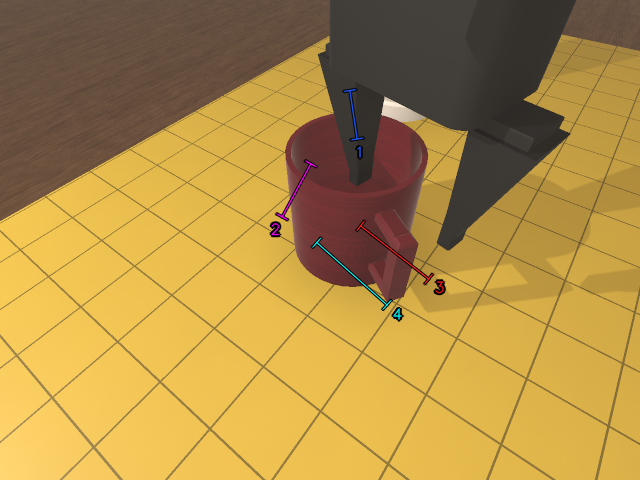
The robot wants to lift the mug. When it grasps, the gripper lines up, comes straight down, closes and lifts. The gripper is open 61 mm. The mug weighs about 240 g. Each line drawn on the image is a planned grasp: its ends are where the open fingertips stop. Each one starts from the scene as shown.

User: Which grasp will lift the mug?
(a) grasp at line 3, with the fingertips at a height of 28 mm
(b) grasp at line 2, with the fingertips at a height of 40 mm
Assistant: (a)

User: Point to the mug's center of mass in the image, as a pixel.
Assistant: (355, 213)
